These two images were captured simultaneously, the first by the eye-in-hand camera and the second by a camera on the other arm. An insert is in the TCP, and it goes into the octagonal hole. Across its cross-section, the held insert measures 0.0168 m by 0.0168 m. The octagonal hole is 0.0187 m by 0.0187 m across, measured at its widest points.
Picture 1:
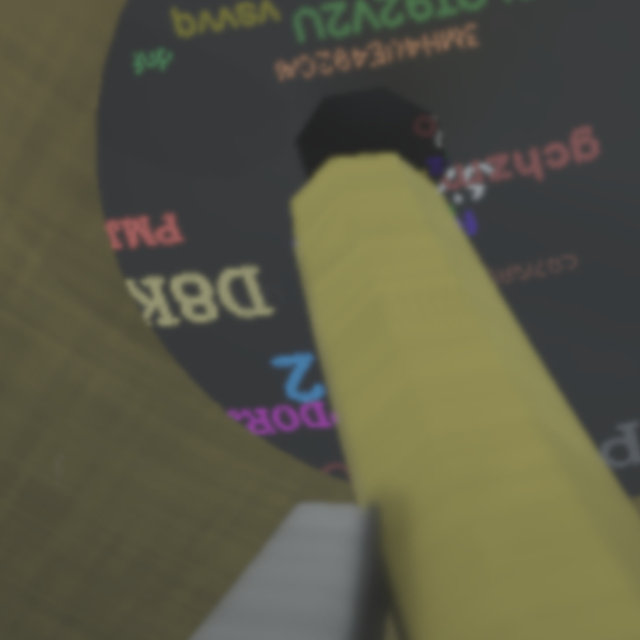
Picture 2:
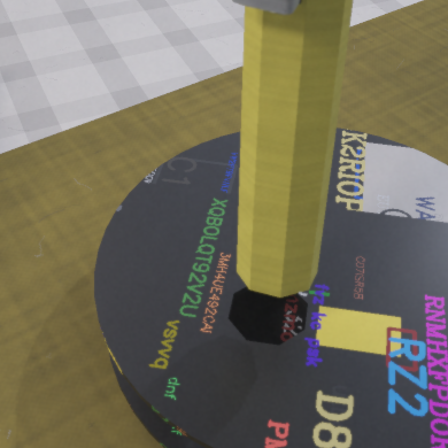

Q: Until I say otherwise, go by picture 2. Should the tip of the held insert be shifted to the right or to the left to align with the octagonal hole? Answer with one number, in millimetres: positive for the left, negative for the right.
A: 1

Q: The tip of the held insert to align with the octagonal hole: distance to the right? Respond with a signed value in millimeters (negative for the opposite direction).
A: -1

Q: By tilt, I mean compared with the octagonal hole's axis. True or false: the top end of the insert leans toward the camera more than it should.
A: False

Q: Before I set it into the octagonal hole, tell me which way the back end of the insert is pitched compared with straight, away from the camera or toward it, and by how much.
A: Away from the camera by 13°

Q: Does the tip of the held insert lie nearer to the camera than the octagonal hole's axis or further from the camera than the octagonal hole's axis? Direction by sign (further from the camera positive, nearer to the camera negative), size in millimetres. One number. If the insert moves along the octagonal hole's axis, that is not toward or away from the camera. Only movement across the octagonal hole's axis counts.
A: 0
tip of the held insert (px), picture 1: (366, 221)
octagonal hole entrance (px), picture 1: (372, 156)
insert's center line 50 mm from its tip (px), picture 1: (474, 482)
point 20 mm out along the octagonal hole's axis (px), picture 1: (361, 232)
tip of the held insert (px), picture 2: (277, 271)
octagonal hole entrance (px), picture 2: (268, 311)
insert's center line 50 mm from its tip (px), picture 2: (296, 40)
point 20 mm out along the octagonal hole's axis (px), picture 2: (272, 256)
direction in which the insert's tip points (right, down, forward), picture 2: [-0.05, 0.80, 0.60]
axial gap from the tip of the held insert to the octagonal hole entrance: 15 mm
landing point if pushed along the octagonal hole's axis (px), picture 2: (273, 311)
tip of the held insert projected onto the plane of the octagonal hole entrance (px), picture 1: (374, 164)
